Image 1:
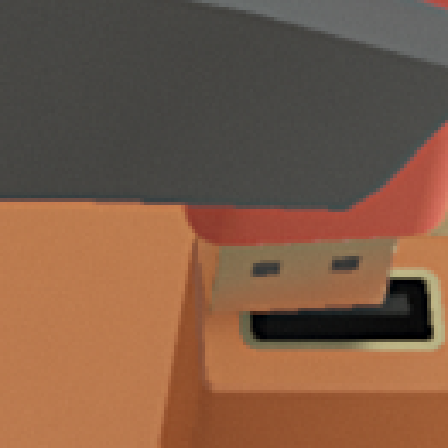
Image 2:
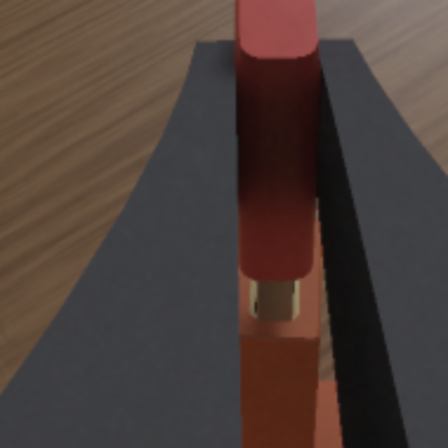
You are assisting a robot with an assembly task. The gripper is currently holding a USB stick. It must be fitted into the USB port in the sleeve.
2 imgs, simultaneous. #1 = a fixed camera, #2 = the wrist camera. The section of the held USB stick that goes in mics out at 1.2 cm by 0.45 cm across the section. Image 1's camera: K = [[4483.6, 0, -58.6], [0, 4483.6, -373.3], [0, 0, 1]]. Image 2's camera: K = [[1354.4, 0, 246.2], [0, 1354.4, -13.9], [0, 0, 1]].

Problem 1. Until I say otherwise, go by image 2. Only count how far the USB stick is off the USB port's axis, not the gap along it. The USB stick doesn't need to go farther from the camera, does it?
Yes, it does.
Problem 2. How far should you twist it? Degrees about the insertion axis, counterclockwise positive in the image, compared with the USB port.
-4
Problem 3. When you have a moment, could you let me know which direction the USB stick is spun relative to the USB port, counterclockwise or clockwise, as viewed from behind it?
Counterclockwise
